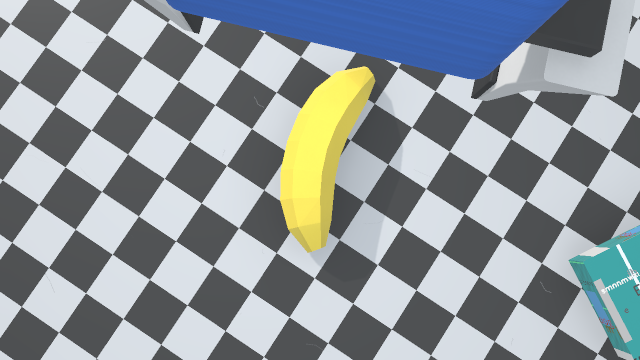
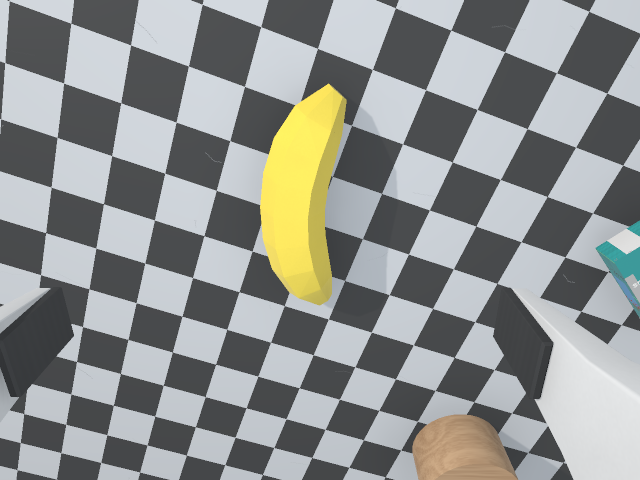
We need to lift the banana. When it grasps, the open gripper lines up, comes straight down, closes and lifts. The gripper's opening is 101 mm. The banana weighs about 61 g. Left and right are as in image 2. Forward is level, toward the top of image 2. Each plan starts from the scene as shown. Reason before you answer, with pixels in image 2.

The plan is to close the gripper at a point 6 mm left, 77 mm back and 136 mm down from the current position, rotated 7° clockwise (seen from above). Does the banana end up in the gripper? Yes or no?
Open fingertips: (208, 290) and (381, 307)
Their height above the table: 5 mm
Way in: clear.
The fingers overlap it by 12 mm from their tips.
They meet a corner or a slope.
That's too steep for friction to hold.
Answer: No

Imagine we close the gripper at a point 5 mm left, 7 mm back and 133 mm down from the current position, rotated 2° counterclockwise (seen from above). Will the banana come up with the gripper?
Open fingertips: (196, 187) and (392, 180)
Their height above the table: 9 mm
Way in: clear.
The fingers overlap it by 20 mm from their tips.
Width at the pads: 35 mm
Once gripped, the pads press on it about 10° from head-on.
Weight: about 61 g
Center of mass: (300, 208), 14 mm horizontally from the middle of where it's gripped
The pads can hold that.
Answer: Yes.

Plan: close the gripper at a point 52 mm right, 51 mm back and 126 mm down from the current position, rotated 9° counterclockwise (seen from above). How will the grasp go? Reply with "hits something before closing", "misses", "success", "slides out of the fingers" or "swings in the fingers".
Open fingertips: (309, 280) and (497, 255)
Their height above the table: 16 mm
Way in: a finger hits the banana at (303, 279).
Answer: hits something before closing

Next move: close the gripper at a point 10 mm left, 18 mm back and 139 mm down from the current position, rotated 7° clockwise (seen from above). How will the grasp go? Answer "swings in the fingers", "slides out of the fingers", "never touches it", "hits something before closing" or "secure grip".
Open fingertips: (192, 189) and (380, 210)
Their height above the table: 3 mm
Way in: clear.
The fingers overlap it by 26 mm from their tips.
Width at the pads: 33 mm
Once gripped, the pads press on it head-on.
Weight: about 61 g
Center of mass: (300, 208), 4 mm horizontally from the middle of where it's gripped
The pads can hold that.
Answer: secure grip

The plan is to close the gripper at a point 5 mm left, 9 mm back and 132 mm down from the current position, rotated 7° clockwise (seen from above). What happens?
Open fingertips: (196, 177) and (391, 199)
Their height above the table: 10 mm
Way in: clear.
The fingers overlap it by 19 mm from their tips.
Width at the pads: 33 mm
Once gripped, the pads press on it head-on.
Weight: about 61 g
Center of mass: (300, 208), 12 mm horizontally from the middle of where it's gripped
The pads can hold that.
Answer: It's held firmly, and lifts cleanly.

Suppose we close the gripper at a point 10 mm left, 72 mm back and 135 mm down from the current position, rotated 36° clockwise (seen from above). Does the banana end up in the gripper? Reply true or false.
Open fingertips: (213, 245) and (358, 336)
Their height above the table: 6 mm
Way in: clear.
The fingers overlap it by 13 mm from their tips.
They meet a corner or a slope.
That's too steep for friction to hold.
Answer: false
